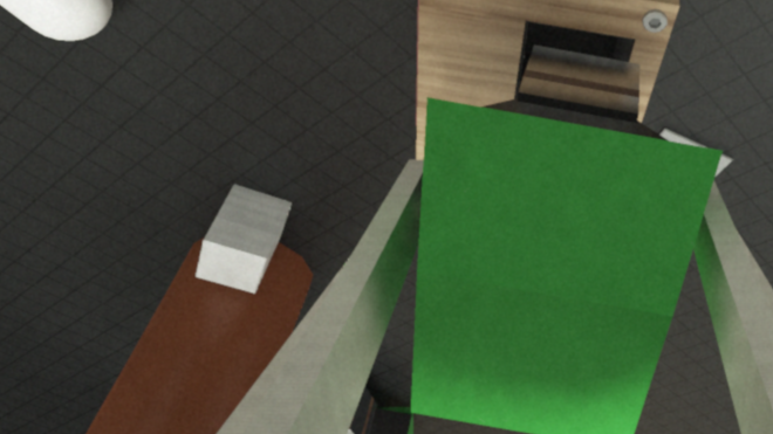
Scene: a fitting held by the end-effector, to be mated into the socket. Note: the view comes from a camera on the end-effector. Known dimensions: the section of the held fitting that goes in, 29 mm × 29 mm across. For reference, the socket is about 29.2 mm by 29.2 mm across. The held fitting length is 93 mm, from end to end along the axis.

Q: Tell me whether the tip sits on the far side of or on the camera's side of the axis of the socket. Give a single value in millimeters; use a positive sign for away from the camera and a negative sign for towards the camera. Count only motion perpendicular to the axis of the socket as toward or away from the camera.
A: 0
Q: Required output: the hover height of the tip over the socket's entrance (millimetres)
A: 11 mm
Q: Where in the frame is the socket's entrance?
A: (571, 72)
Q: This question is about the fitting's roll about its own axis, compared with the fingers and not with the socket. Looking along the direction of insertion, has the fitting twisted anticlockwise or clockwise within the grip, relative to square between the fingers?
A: clockwise
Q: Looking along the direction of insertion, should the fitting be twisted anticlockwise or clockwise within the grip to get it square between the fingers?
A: anticlockwise
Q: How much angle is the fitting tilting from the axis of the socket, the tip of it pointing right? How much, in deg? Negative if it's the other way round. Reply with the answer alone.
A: 3
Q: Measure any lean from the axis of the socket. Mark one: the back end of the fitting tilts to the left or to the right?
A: left
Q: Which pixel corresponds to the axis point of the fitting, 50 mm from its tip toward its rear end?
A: (559, 207)
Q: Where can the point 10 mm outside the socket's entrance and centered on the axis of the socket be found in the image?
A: (570, 94)
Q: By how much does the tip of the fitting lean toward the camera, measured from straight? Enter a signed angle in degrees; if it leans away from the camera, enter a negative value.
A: -12°
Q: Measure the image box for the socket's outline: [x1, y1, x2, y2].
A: [516, 24, 631, 116]
